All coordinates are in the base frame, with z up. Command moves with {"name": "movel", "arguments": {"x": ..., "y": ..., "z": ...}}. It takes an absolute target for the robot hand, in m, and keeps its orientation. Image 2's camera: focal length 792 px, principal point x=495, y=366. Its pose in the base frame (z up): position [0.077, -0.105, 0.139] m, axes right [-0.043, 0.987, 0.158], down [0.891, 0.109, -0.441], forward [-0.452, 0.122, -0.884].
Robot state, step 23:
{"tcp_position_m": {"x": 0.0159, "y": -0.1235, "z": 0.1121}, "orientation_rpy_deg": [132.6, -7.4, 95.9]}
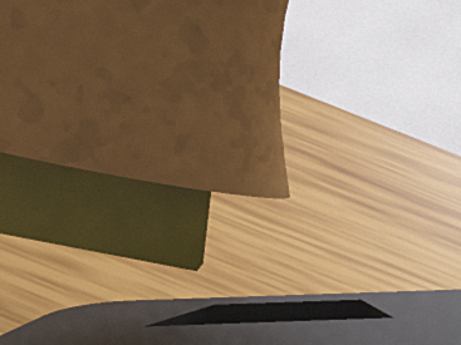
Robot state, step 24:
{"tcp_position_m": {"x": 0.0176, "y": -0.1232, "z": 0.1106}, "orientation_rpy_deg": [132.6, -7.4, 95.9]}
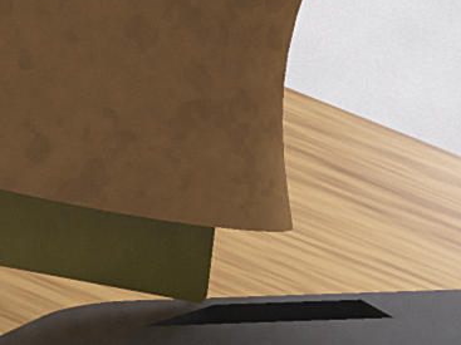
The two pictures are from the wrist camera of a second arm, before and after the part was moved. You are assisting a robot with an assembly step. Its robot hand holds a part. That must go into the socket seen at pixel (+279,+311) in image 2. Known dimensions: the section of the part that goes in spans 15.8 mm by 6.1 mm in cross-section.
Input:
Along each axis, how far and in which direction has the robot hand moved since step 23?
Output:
{"x": 0.0017, "y": 0.0003, "z": -0.0015}
